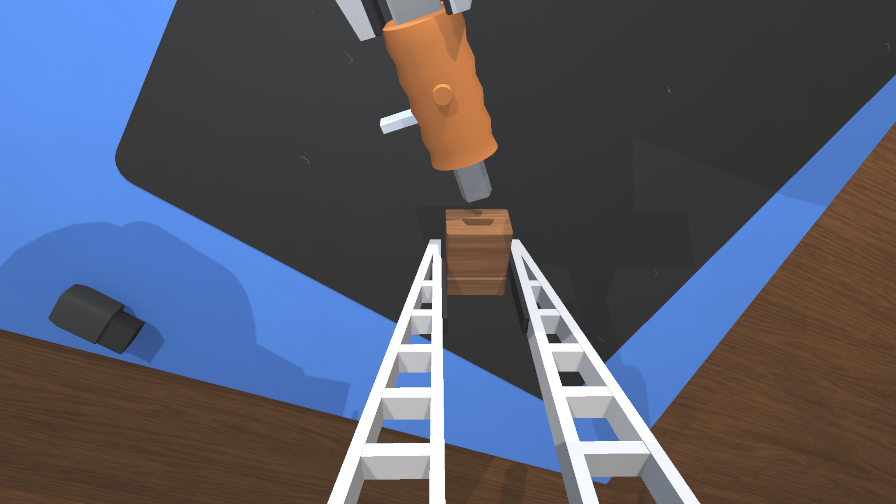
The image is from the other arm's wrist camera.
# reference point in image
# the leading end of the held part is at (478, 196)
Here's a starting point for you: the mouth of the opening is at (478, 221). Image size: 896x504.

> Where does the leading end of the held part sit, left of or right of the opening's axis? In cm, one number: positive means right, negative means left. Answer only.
-0.06
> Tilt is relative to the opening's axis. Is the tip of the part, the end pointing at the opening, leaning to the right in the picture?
Yes
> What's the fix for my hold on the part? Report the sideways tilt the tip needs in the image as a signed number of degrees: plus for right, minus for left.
-17°
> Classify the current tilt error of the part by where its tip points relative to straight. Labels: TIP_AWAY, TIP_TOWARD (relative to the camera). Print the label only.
TIP_AWAY
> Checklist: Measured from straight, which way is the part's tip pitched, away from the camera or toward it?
The tip is pitched 8° away from the camera.
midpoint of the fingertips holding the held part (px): (415, 20)
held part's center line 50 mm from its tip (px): (421, 25)
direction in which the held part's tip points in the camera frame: [0.29, 0.68, 0.67]
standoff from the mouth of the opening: 0.77 cm
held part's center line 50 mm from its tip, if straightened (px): (491, 8)
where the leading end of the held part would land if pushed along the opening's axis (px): (476, 218)
